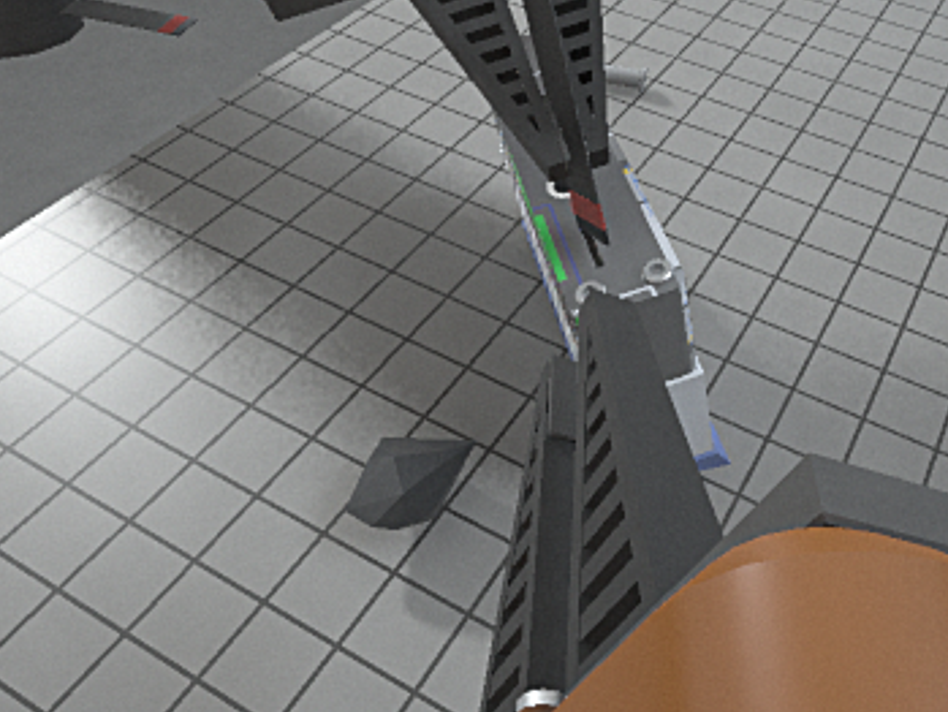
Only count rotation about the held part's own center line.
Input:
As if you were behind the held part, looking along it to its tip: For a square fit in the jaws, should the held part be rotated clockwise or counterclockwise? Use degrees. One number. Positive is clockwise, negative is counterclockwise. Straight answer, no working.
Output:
14.7
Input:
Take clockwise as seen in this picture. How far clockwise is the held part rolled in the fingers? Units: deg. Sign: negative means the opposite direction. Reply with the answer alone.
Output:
-14.7
